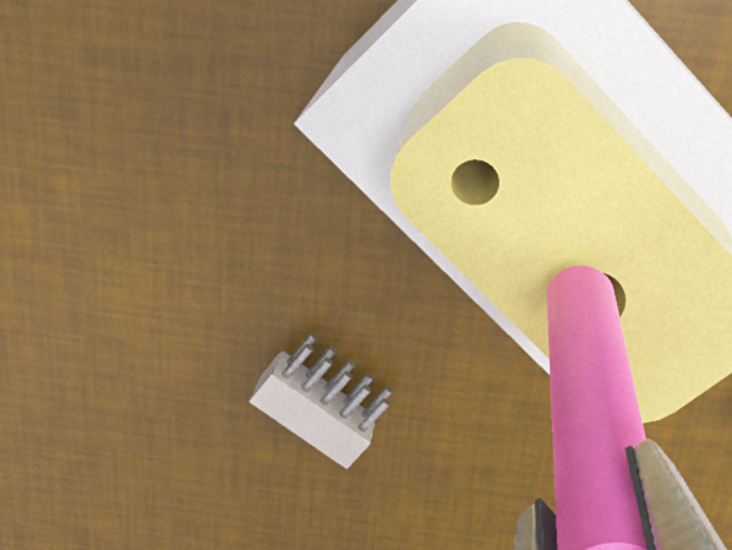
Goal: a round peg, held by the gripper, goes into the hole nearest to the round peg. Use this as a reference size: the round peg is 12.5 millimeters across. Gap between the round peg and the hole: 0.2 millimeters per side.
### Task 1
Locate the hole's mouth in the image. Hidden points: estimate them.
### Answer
(591, 301)

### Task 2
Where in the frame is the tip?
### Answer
(579, 294)

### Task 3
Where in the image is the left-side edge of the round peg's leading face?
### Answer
(552, 299)

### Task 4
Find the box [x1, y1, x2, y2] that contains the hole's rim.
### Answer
[558, 271, 625, 331]

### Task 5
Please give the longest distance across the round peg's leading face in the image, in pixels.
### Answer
57 px

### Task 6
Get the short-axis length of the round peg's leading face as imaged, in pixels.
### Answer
51 px

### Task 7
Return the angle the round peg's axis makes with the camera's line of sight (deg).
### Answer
23°

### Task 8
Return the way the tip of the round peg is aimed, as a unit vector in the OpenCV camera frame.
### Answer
[0.14, -0.35, 0.93]

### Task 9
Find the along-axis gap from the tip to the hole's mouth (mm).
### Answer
4.8 mm

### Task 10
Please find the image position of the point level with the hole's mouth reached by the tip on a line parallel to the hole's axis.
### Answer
(578, 283)

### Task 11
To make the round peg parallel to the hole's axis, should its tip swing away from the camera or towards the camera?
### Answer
Towards

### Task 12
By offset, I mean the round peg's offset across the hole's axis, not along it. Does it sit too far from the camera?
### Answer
No.

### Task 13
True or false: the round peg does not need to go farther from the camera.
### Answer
False

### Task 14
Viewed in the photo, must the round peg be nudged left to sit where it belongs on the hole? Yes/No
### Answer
No

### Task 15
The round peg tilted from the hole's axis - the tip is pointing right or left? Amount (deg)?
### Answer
Right, 1°

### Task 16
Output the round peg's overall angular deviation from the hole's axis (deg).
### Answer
3°
